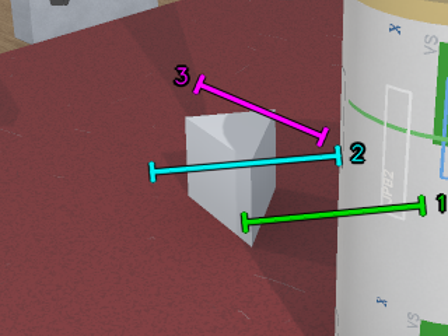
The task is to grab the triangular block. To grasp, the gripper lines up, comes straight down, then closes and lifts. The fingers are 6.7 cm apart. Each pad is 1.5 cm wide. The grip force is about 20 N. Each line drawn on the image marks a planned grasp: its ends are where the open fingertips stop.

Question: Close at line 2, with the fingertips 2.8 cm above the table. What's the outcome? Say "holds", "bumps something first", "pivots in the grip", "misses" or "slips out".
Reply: holds
